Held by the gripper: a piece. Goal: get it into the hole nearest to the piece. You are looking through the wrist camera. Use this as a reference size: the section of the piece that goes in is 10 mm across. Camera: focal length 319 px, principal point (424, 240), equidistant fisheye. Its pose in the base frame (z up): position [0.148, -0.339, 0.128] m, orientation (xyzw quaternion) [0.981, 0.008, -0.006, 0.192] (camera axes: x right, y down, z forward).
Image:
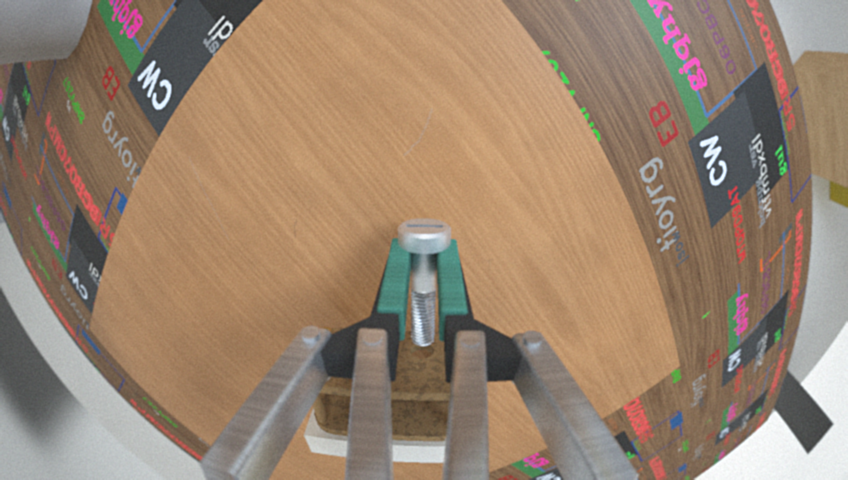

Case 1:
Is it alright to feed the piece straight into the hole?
Yes. It's lined up and straight, so guide it straight in.

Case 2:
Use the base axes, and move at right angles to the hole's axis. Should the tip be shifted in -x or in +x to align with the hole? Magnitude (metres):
0.0003 m -x

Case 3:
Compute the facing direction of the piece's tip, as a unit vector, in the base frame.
[0.00, -1.00, 0.00]

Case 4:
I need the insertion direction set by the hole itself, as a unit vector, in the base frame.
[0.00, -1.00, 0.00]

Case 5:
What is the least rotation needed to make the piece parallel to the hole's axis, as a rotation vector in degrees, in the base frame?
[0, 0, 0]

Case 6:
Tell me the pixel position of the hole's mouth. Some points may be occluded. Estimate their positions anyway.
(421, 350)

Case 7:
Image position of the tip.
(422, 339)

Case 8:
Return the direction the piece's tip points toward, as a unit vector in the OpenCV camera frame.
[-0.01, 0.93, 0.38]

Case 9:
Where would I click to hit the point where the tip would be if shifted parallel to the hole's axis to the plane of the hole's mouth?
(422, 350)

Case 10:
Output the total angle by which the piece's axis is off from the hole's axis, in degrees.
0.0
